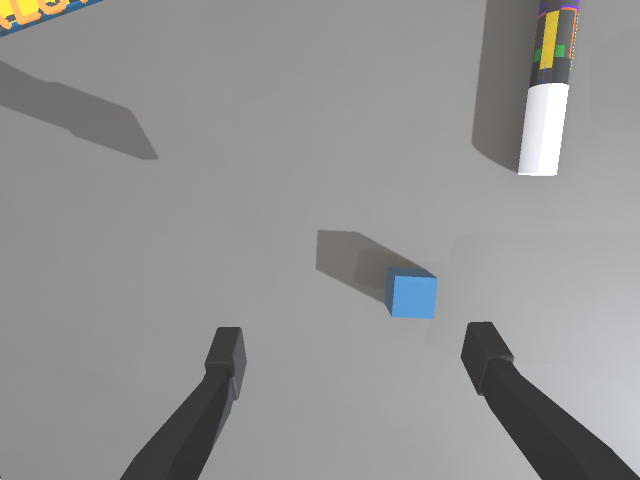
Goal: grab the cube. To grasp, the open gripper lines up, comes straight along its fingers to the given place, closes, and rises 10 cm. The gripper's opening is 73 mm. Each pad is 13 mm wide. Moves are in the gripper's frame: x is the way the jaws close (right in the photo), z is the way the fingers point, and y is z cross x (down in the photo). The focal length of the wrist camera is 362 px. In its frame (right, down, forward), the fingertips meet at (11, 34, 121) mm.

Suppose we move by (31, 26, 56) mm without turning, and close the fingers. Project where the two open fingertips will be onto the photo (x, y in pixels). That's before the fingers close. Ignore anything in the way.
(331, 301) and (476, 298)

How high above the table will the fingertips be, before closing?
10 mm

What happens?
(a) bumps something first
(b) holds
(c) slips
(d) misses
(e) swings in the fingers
b
